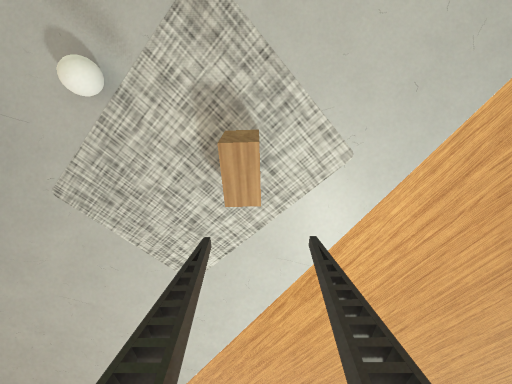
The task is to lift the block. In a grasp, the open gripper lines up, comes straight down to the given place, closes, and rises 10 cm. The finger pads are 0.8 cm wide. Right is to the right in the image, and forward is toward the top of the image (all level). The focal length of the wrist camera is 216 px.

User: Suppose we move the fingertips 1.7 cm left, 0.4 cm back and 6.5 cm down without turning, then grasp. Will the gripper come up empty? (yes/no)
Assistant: yes

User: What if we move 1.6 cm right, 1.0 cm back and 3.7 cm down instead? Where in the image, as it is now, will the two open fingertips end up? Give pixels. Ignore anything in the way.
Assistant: [240, 221] and [318, 220]

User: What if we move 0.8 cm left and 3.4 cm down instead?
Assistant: [209, 212] and [290, 211]

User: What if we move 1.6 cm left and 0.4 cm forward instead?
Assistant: [186, 236] and [285, 235]

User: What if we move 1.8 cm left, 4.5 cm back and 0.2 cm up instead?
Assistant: [192, 290] and [278, 289]

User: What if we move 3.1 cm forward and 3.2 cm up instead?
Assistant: [190, 236] and [332, 234]

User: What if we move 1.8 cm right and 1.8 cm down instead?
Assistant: [240, 225] and [328, 224]

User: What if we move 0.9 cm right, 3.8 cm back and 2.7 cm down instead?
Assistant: [232, 255] and [307, 255]

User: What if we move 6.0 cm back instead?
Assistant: [218, 301] and [300, 301]
